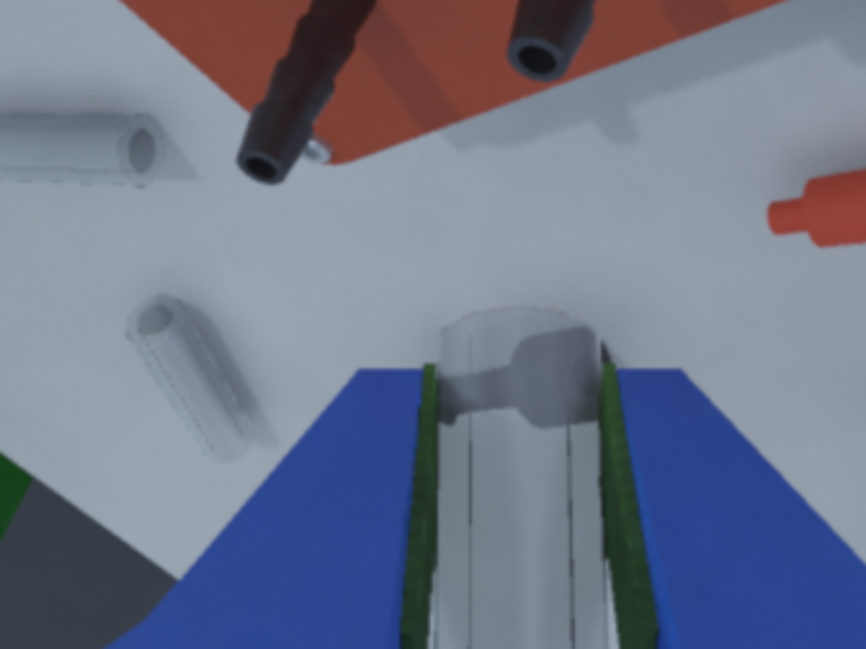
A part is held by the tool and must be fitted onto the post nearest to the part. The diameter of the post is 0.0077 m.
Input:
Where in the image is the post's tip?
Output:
(536, 60)

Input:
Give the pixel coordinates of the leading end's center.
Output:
(519, 337)

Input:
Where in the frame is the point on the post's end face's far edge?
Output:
(530, 79)

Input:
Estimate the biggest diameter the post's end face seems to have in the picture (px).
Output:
63 px

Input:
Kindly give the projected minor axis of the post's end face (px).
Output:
41 px

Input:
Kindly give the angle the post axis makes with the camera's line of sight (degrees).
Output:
49.8°

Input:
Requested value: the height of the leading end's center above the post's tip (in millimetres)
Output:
30 mm

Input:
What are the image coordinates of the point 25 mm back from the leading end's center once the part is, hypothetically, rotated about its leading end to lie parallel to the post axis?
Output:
(424, 610)

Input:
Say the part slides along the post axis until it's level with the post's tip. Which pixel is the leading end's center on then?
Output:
(610, 74)

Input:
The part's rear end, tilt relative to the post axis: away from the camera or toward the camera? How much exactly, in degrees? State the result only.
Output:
away, 6.7°

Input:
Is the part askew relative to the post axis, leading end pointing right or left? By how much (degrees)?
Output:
left, 18.3°

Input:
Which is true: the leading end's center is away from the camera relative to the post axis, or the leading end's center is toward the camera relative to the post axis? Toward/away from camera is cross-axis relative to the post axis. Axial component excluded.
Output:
toward

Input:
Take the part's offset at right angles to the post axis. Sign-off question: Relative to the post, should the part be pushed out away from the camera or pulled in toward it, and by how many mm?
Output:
Out away from the camera, 2 mm
